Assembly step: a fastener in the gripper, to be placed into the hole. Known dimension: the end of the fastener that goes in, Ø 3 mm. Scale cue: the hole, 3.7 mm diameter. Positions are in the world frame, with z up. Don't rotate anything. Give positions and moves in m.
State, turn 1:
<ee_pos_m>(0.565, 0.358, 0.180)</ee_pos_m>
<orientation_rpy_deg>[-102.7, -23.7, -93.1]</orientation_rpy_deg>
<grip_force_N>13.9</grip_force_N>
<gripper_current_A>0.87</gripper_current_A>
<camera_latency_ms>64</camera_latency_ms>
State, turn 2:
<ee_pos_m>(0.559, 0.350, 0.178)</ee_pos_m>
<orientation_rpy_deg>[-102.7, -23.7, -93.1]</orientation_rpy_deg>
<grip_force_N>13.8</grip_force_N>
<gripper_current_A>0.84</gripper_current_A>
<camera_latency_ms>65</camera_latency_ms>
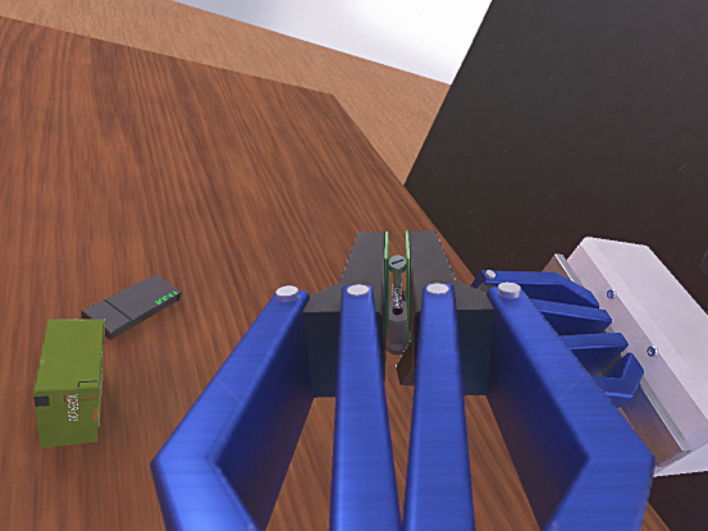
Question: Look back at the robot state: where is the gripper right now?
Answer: (0.559, 0.350, 0.178)
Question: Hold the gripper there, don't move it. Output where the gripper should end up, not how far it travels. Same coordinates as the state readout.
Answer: (0.559, 0.350, 0.178)
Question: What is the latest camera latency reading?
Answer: 65 ms
